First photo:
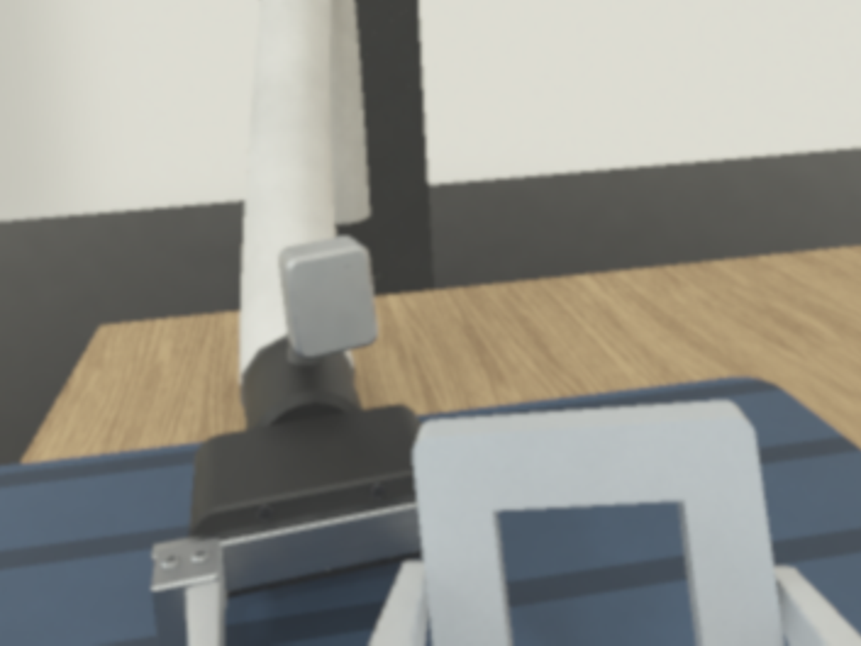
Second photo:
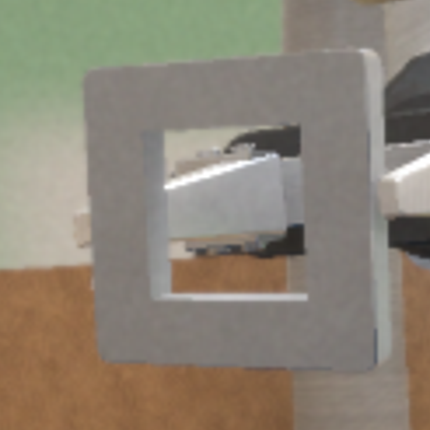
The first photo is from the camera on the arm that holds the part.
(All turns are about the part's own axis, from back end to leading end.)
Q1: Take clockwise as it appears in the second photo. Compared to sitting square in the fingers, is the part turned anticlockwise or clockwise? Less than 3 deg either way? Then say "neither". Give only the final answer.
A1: Clockwise
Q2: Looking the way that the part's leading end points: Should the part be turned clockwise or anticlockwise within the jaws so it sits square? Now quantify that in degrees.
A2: Clockwise, 4 deg
